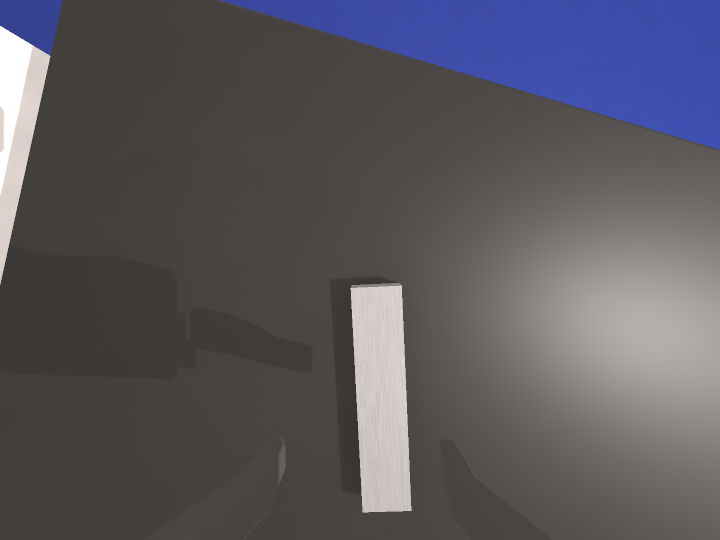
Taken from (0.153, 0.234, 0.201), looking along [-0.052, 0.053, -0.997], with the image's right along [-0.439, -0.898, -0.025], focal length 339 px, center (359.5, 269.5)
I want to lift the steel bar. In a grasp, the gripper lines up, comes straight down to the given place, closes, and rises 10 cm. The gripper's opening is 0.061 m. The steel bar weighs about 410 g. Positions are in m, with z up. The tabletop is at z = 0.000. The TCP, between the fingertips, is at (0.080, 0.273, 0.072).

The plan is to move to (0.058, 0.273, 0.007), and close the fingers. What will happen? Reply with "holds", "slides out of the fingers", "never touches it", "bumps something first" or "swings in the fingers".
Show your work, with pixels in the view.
Open fingertips: (329, 418) and (432, 422)
Their height above the table: 0.007 m
Way in: clear.
The fingers overlap it by 0.007 m from their tips.
Width at the pads: 0.028 m
Once gripped, the pads press on it head-on.
Weight: about 410 g
Center of mass: (381, 396), 0.015 m horizontally from the middle of where it's gripped
The pads can hold that.
Answer: holds
